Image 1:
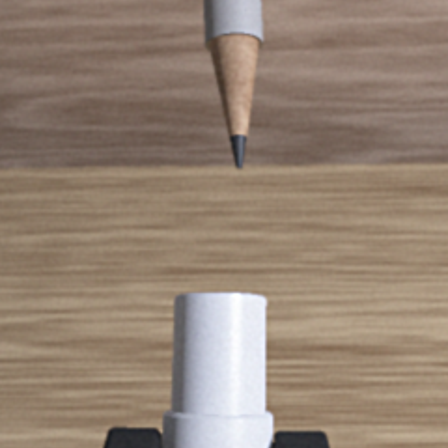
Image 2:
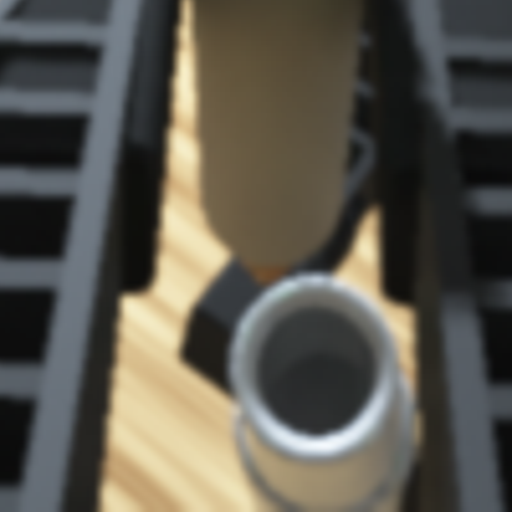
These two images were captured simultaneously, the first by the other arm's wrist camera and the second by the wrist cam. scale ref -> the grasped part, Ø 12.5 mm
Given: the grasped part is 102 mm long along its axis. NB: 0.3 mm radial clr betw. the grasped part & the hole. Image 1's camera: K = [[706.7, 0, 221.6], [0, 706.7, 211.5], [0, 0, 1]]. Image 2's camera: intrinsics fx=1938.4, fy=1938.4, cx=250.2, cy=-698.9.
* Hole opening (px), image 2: (315, 368)

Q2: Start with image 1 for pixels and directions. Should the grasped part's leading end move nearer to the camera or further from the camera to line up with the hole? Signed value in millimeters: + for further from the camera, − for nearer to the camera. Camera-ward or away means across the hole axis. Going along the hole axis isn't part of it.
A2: -1

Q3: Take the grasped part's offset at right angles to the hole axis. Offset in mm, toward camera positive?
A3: -1 mm
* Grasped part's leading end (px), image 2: (267, 283)
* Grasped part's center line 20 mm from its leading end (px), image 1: (235, 77)
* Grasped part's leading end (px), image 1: (239, 168)
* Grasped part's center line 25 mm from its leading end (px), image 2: (270, 198)
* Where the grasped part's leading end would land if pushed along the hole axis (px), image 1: (237, 297)
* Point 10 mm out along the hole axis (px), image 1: (220, 247)

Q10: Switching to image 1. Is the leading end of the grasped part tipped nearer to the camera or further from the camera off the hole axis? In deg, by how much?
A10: Further, 2.2°

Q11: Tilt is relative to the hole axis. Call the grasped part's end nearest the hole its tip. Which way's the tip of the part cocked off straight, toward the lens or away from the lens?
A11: Away
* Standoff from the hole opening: 27 mm
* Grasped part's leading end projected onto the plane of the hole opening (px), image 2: (282, 357)
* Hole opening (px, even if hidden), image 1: (219, 296)
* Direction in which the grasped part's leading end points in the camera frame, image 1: [0.04, 0.98, -0.17]

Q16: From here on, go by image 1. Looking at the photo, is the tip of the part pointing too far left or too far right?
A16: It's pointing too far right.
